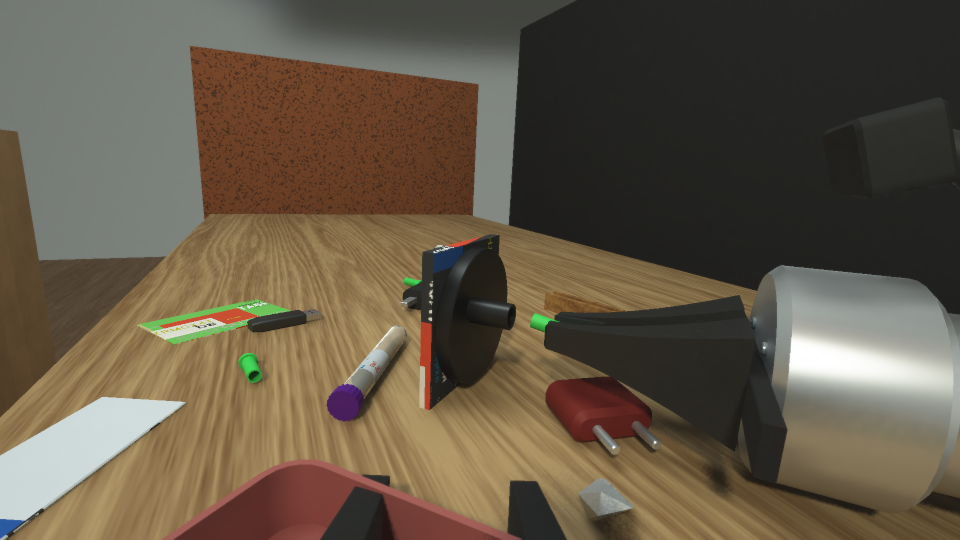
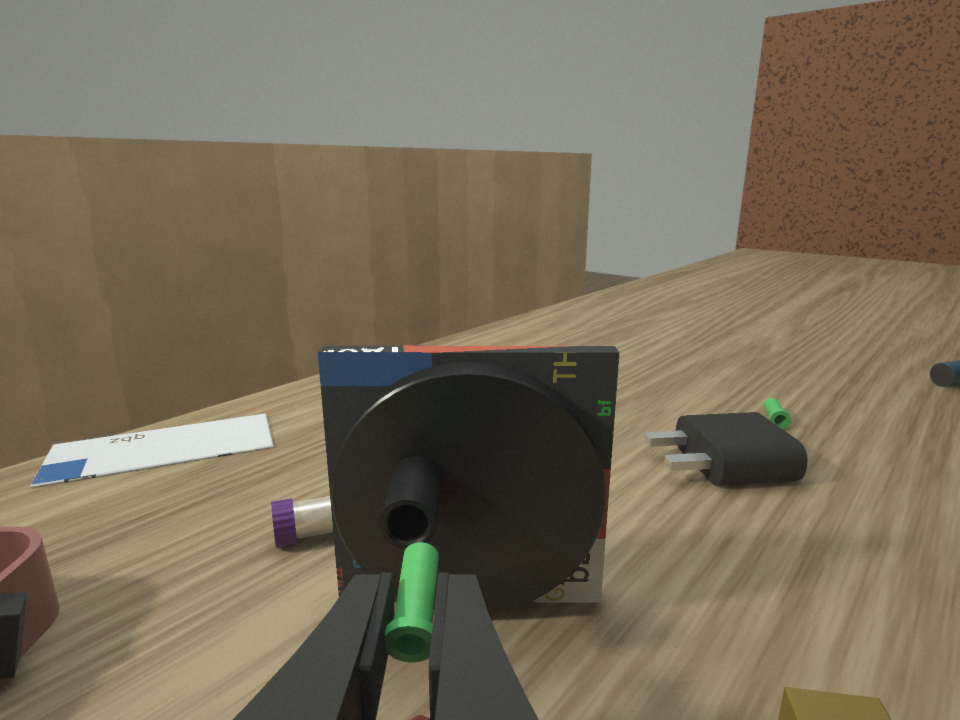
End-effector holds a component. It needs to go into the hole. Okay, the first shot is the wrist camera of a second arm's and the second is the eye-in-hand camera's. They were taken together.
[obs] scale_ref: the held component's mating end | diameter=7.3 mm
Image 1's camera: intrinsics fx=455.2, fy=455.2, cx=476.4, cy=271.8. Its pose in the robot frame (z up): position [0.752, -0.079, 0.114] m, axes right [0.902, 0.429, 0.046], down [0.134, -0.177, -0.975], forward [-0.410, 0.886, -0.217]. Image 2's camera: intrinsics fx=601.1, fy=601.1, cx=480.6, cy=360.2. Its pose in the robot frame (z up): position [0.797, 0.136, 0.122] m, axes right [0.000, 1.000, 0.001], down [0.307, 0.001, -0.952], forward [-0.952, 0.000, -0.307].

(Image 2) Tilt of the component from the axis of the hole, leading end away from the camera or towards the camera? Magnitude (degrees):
10° towards
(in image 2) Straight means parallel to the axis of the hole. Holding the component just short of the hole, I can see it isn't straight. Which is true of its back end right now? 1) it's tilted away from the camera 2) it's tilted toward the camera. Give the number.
1
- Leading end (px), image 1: [533, 320]
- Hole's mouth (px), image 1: [511, 317]
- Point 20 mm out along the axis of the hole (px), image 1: [551, 324]
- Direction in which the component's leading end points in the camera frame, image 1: [-0.88, -0.30, 0.37]
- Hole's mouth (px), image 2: [407, 525]
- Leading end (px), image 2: [421, 555]
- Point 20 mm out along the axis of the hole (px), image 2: [395, 584]
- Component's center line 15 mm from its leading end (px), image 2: [413, 615]
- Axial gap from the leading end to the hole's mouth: 10 mm
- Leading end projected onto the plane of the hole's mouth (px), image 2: [425, 528]
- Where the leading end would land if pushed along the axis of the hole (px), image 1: [514, 316]
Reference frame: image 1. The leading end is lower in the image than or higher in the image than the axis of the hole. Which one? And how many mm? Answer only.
0 mm
